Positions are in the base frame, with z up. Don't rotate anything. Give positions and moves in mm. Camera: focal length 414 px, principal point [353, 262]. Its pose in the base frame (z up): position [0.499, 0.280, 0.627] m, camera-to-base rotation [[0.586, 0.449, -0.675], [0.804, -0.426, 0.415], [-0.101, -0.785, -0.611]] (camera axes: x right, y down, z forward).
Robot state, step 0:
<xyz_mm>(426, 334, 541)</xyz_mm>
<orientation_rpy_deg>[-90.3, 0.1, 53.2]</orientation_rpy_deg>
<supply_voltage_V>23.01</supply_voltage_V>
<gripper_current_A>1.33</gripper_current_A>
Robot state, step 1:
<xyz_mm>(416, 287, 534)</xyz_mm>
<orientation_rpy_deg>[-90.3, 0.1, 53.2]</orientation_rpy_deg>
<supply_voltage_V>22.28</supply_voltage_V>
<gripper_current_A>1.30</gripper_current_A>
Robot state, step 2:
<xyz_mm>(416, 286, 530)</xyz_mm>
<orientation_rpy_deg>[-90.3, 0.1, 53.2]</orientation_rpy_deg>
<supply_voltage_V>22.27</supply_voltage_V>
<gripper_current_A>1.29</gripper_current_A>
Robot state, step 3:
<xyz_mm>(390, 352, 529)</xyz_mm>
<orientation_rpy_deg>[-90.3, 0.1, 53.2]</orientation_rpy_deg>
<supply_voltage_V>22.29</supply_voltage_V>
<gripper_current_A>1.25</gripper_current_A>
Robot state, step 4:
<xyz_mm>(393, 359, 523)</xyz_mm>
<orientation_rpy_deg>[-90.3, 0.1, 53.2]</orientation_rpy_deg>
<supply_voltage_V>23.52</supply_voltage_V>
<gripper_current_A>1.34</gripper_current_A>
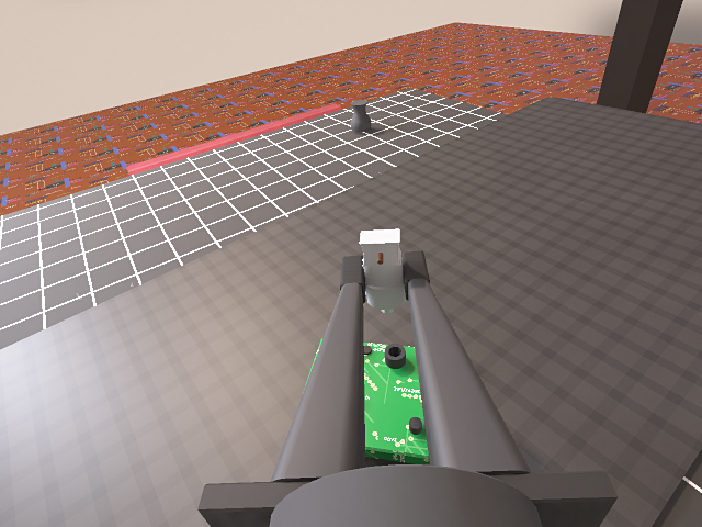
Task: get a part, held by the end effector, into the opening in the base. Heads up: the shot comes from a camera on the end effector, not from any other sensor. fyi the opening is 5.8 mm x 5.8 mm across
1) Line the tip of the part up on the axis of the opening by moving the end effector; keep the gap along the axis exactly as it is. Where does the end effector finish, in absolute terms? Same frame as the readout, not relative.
(394, 361, 523)

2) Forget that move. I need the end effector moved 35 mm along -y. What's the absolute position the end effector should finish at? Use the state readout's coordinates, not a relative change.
(393, 324, 523)
